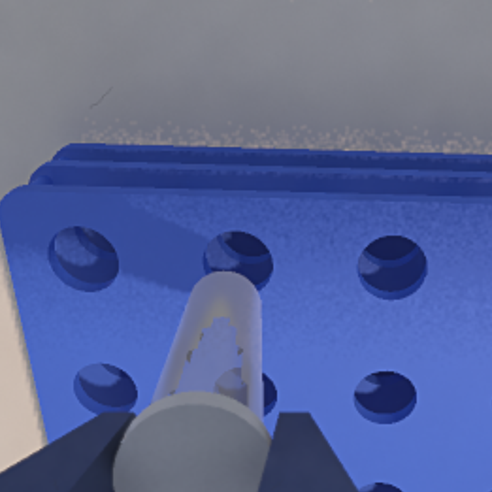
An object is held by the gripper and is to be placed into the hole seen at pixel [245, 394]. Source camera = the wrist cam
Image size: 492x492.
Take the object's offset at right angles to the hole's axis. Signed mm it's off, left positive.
12.2 mm
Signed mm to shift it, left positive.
-12.2 mm
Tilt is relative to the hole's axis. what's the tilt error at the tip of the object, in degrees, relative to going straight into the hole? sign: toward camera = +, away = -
-14°
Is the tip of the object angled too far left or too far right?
Too far left
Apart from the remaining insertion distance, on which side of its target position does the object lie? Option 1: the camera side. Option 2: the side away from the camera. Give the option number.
1
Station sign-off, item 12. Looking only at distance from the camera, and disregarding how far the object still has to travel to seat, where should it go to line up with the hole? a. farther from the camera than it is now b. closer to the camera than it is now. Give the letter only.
a
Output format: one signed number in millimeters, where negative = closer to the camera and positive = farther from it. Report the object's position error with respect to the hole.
-47.5
